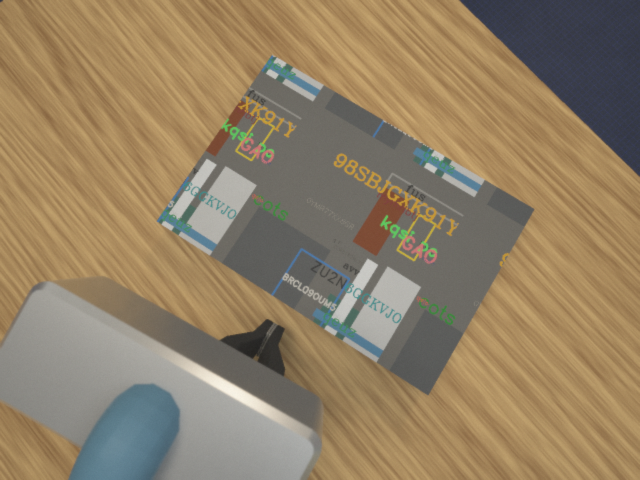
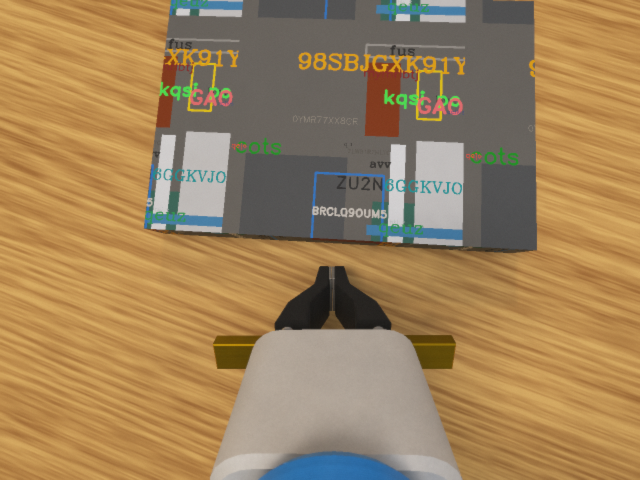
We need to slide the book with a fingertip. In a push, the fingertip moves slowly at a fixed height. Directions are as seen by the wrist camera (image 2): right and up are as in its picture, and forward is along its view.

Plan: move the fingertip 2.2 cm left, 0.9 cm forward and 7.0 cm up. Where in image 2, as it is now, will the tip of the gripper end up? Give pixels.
[293, 159]

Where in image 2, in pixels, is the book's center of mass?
[341, 122]

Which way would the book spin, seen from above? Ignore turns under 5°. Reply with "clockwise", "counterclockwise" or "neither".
clockwise
